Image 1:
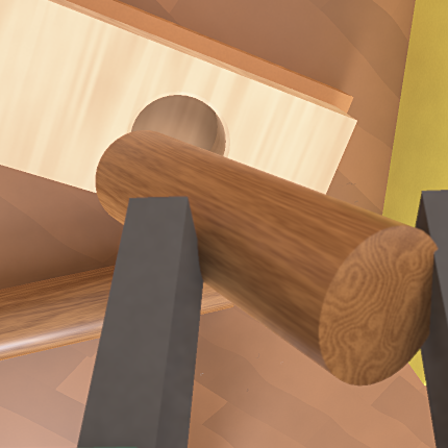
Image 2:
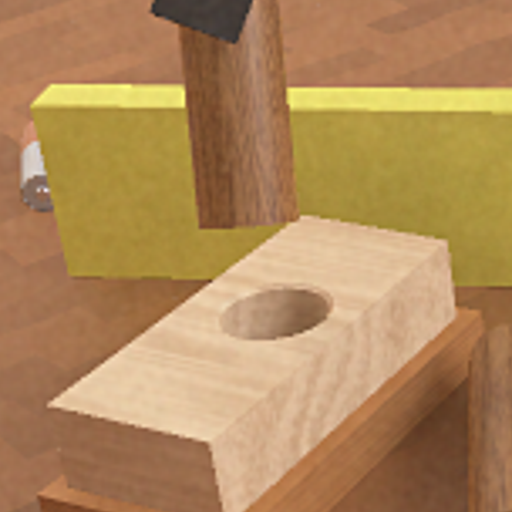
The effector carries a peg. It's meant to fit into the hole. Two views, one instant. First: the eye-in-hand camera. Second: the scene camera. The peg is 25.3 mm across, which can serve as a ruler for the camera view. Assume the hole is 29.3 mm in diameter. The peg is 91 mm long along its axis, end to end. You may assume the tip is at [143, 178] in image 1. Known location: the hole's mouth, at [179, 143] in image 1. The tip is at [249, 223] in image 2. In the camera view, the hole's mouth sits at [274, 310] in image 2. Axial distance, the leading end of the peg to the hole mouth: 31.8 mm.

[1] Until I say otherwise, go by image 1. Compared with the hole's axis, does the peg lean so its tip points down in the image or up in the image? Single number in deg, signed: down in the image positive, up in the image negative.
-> 2

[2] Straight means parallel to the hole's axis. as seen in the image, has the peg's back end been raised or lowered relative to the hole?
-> it's been raised.

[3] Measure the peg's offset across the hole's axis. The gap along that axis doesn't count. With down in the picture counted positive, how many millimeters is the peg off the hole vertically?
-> 0.8 mm

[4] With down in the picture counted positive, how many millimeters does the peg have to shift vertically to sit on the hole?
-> -0.8 mm
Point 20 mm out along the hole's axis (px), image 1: [184, 160]
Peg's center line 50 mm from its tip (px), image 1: [243, 231]
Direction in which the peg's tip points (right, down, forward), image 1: [-0.58, -0.26, 0.77]
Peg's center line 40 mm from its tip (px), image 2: [233, 65]
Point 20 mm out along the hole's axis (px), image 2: [262, 244]
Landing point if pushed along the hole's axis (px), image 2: [268, 331]
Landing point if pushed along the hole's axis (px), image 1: [141, 148]
